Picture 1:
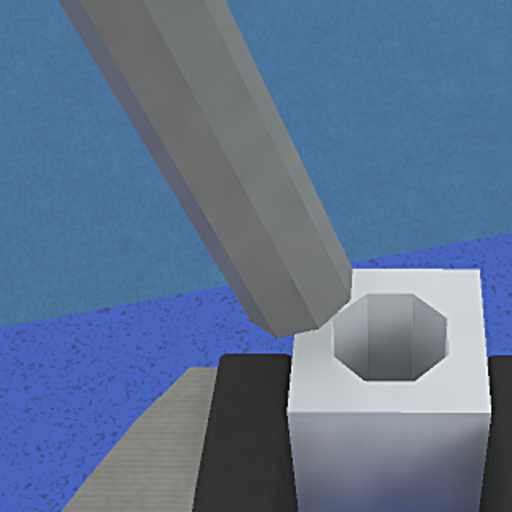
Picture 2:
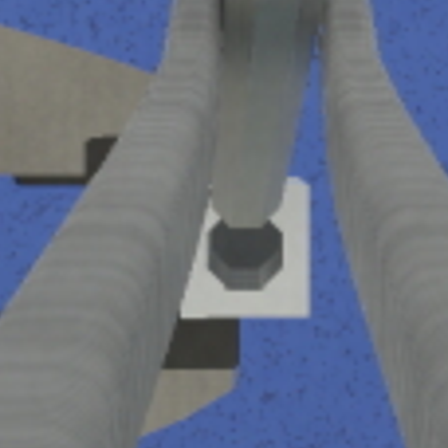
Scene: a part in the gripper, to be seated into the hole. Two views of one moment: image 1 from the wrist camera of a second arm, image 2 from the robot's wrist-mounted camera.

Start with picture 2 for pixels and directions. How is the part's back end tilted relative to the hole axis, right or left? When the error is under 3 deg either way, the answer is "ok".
ok
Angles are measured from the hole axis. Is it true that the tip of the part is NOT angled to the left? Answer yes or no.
no
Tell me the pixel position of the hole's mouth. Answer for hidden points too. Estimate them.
[244, 250]
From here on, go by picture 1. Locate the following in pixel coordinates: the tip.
[304, 299]
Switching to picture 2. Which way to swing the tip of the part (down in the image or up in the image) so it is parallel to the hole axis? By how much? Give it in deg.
Up, 18 deg
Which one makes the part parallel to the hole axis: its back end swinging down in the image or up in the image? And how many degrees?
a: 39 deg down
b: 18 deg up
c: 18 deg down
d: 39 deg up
c
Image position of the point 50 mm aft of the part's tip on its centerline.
[266, 41]
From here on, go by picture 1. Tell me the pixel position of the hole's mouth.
[389, 335]
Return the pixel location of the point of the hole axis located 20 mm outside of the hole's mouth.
[391, 142]
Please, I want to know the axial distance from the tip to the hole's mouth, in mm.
4.3 mm
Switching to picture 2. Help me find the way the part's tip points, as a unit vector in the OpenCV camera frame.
[-0.05, 0.48, 0.88]
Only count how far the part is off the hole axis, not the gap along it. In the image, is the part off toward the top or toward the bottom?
Top
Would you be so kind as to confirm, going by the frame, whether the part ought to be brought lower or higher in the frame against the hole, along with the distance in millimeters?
Lower, 6.9 mm
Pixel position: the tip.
[245, 195]
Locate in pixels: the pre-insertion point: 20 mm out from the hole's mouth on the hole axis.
[244, 264]
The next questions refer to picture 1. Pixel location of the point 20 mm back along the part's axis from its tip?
[194, 94]
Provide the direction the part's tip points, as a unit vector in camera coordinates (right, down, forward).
[0.30, 0.69, 0.66]
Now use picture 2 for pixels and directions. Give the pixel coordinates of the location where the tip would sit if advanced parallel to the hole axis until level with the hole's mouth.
[245, 194]
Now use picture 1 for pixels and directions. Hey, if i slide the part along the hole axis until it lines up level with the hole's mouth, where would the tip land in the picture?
[306, 334]
